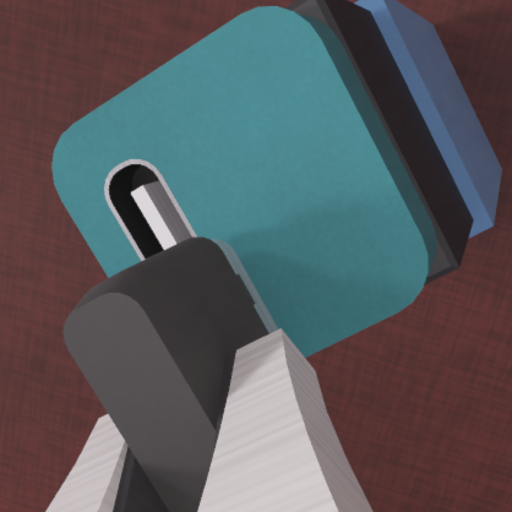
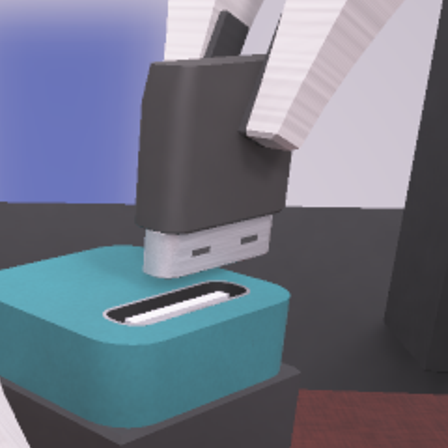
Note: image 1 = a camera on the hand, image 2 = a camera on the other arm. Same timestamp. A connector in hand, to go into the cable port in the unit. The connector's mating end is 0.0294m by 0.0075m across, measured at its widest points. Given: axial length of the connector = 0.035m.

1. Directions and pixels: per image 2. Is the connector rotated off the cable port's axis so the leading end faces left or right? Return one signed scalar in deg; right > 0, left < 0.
0
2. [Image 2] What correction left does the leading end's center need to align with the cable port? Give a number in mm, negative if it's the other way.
4
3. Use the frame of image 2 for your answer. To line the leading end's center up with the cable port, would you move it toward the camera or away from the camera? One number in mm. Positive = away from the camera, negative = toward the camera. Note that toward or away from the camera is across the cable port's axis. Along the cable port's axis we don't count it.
-15
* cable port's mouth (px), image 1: (176, 262)
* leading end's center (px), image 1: (254, 334)
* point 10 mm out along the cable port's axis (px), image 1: (149, 276)
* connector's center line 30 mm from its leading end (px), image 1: (178, 408)
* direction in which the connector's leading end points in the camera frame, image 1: [0.18, -0.34, 0.92]
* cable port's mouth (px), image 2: (178, 301)
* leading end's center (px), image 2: (207, 261)
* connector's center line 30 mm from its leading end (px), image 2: (223, 88)
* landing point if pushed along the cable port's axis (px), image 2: (205, 277)
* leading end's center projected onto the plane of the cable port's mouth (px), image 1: (260, 328)
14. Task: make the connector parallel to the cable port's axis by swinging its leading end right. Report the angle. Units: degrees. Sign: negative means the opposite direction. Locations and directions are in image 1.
0
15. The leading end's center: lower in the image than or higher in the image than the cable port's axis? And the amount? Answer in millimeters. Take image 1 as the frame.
lower, 9 mm
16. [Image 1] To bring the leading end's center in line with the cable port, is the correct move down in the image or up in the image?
up
